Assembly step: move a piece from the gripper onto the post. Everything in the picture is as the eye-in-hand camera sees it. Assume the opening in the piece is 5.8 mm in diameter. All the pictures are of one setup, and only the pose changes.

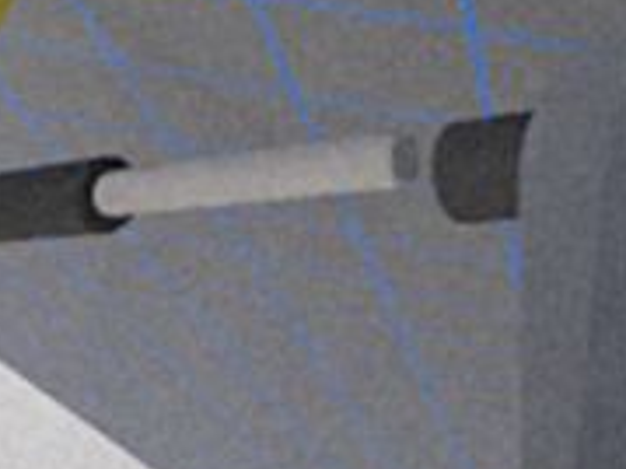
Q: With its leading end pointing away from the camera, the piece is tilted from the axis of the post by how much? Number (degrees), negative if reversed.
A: -6

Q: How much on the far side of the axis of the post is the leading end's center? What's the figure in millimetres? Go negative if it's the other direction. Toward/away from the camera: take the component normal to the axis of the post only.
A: 0.5

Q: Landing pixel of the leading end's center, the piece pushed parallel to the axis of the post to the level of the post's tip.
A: (411, 177)

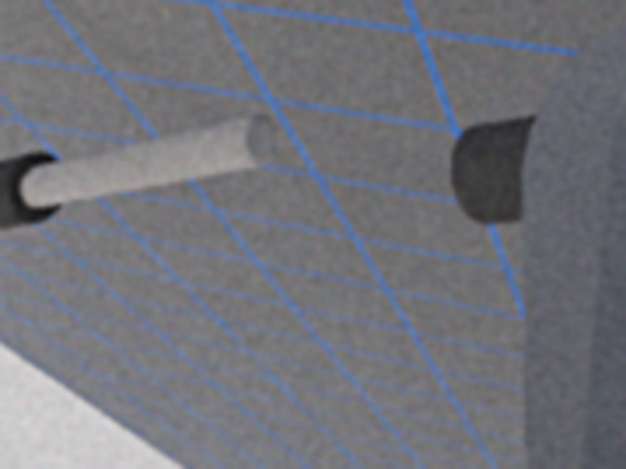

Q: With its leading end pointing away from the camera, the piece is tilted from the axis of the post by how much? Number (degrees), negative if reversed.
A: -2

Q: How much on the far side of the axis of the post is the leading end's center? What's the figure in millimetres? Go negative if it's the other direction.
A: 8.6

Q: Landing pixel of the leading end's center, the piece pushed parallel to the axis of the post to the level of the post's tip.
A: (328, 196)

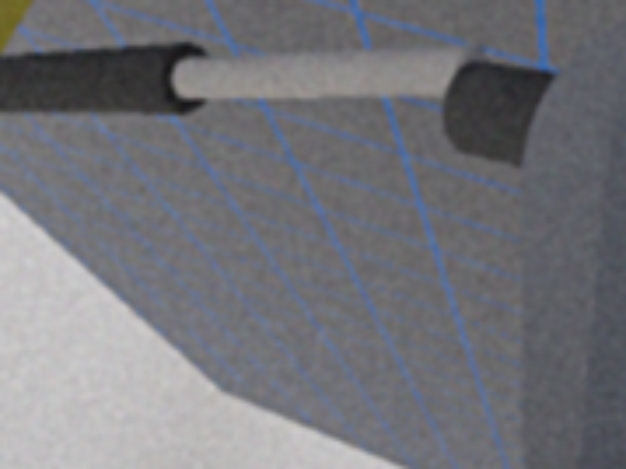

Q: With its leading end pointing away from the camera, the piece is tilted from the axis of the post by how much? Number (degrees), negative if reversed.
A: 2

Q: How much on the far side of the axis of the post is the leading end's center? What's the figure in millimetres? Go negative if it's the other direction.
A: -1.6

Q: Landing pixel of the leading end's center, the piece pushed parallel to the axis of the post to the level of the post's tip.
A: (468, 106)

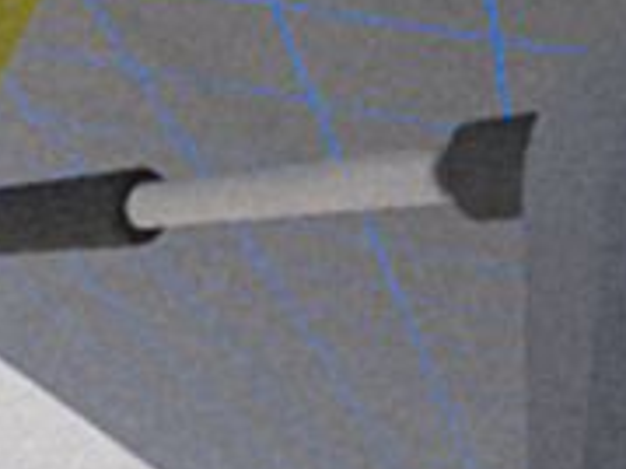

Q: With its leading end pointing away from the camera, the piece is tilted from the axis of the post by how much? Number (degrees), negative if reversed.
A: 0

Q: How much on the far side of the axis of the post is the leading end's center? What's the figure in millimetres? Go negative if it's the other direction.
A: 0.0

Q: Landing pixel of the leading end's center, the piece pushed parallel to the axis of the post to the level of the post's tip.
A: (448, 173)

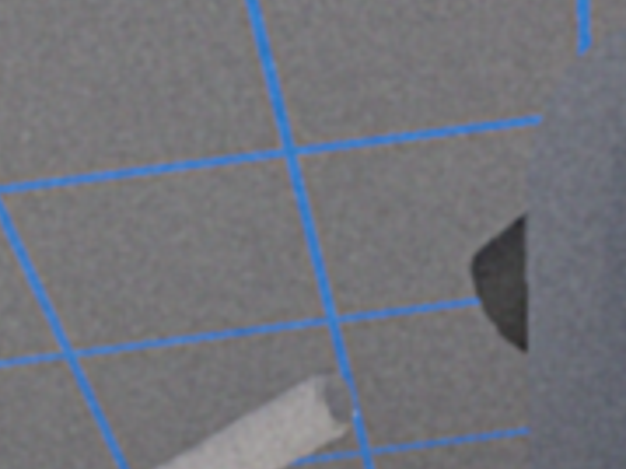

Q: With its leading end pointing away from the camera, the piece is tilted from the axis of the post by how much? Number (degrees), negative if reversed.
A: -5

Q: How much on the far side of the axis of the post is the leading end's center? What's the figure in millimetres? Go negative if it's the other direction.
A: 2.3

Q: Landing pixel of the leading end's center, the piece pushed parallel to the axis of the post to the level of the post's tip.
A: (352, 389)

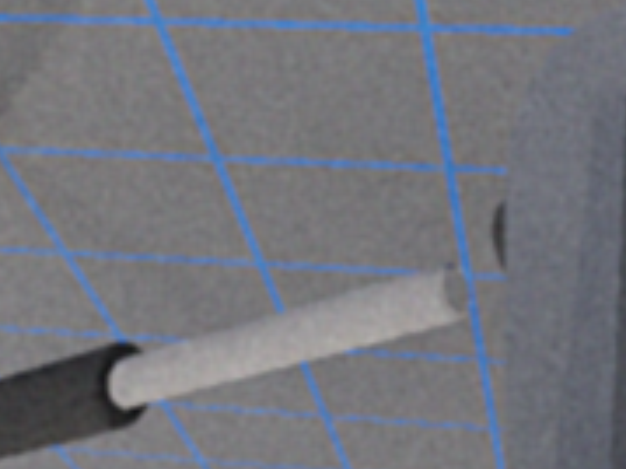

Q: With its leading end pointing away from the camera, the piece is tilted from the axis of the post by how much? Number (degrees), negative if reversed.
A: 12

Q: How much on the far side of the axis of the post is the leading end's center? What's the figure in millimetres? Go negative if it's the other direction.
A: -1.2

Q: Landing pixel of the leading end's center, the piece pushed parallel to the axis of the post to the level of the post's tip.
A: (445, 269)
